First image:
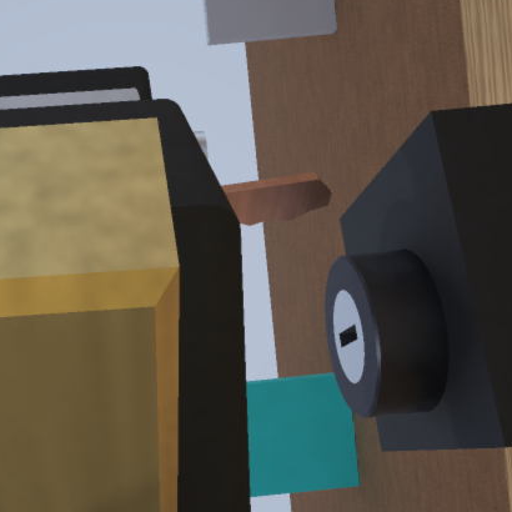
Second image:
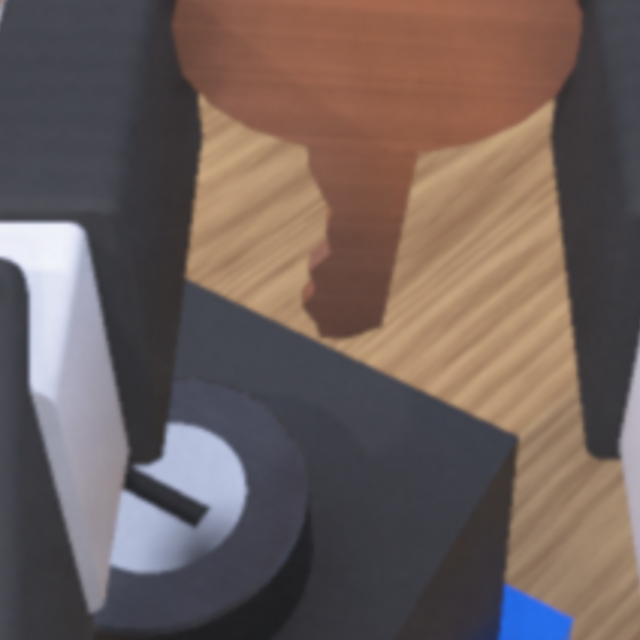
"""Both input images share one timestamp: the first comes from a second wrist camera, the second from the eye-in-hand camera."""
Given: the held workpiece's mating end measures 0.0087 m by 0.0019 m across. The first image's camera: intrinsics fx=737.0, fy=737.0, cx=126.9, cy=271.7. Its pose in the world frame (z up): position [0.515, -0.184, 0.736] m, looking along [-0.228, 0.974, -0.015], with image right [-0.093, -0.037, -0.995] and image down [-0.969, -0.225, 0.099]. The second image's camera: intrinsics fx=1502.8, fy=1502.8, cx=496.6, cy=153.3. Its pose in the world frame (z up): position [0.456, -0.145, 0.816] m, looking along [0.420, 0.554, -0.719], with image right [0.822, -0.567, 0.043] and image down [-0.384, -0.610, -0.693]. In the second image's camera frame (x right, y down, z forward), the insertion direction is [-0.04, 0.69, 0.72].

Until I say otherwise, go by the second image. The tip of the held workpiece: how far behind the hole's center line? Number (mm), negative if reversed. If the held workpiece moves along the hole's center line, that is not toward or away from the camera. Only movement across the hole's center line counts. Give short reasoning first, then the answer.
The second image: tip at (333, 329), hole at (160, 495)
The first image: tip at (327, 195), hole at (348, 336)
Let g be the gap along the axis, d the offset away from the second image's camera, and s the offset to the right in the second image
s ≈ 17.3 mm
In the second image it looks 10.8 mm out along the axis: 0.54 g + 0.84 d - 0.1 s = 10.8
In the first image it looks 0.3 mm out along the axis: 0.96 g + 0.22 d - 0.19 s = 0.3
Solving: g = 0.4 mm, d = 14.7 mm
So: 14.7

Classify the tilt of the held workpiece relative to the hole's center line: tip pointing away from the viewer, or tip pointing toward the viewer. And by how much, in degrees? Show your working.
Tip at (333, 329)
30 mm back along its center line: (358, 163)
If it were straight, that would be at (320, 104)
The difference has a component of 56.9 px toward the viewer
At about 8.96 px/mm, that's 56.9 / 8.96 = 6.4 mm
Its back end leans asin(6.4 / 30) = 12° that way, so its tip points away from the viewer
So: away, 12°

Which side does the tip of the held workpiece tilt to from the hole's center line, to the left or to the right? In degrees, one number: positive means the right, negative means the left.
-4

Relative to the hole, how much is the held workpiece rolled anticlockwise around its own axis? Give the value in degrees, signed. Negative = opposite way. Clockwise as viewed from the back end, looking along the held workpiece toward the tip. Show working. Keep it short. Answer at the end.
Across its tip, its midline runs from (320, 329) to (347, 330)
Matched to the hole, that would run from (322, 322) to (345, 336)
So it's rolled about 31° anticlockwise
So: 31

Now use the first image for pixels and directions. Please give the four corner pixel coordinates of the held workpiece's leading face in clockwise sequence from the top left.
(326, 185), (332, 192), (328, 205), (322, 198)

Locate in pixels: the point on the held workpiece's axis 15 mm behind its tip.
(240, 208)

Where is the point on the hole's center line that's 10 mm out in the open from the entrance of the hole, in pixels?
(285, 342)

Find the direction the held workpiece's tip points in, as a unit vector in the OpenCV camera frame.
[0.96, -0.16, 0.23]

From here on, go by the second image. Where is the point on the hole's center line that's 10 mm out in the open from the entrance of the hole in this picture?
(145, 430)

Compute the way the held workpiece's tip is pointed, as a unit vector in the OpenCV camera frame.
[-0.16, 0.53, 0.83]

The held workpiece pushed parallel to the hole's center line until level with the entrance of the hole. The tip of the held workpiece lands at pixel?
(334, 332)

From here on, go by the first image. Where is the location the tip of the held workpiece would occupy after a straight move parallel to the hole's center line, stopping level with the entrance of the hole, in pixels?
(330, 194)

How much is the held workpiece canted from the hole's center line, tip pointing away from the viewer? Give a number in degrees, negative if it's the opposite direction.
12

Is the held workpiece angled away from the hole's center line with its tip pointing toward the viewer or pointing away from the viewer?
away
